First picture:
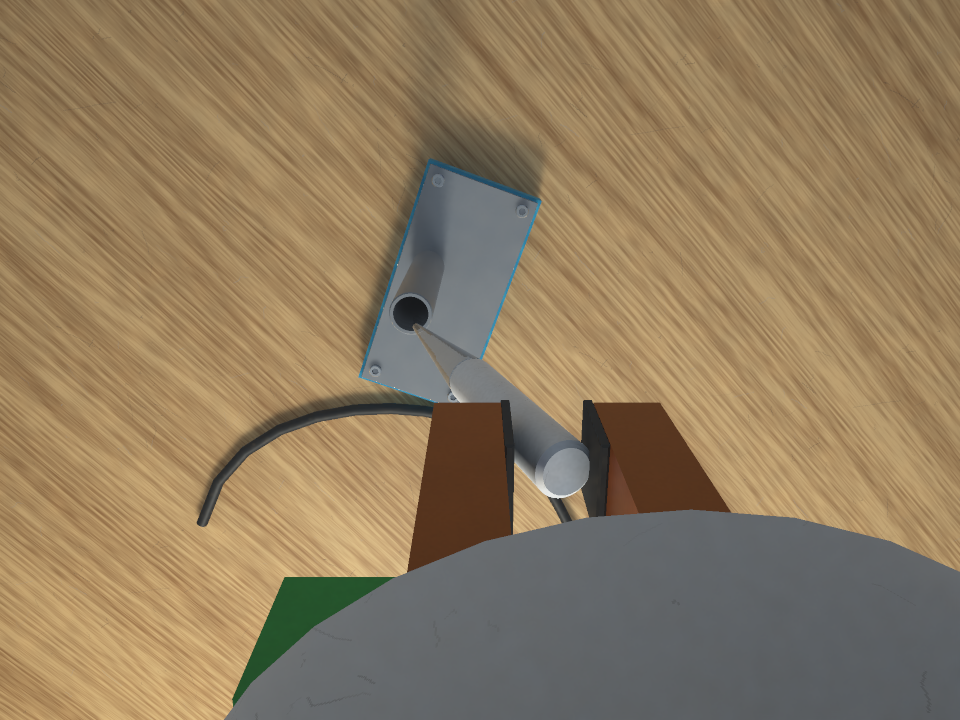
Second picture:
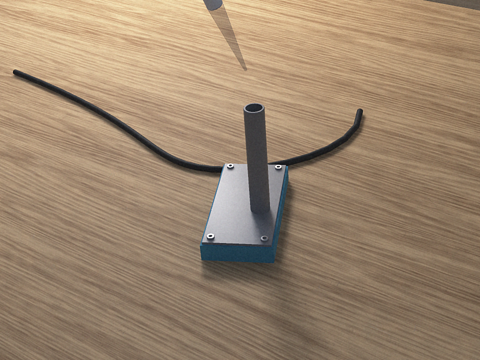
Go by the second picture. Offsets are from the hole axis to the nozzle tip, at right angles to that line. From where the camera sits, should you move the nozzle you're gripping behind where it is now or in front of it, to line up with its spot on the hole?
Behind
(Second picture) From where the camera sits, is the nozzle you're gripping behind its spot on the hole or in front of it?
In front
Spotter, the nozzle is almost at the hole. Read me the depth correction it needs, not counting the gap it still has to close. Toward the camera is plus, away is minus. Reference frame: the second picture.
-5 mm
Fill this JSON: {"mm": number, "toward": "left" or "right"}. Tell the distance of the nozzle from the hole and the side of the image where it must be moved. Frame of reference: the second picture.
{"mm": 4, "toward": "right"}
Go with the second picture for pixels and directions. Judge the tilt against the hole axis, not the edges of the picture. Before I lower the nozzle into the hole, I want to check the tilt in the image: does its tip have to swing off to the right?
No
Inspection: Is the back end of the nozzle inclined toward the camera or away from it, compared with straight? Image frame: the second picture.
The back end is inclined 4° toward the camera.
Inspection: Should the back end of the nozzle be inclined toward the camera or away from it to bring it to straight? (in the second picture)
The back end should be inclined 4° away from the camera.
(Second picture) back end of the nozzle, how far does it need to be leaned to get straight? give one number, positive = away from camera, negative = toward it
+4°
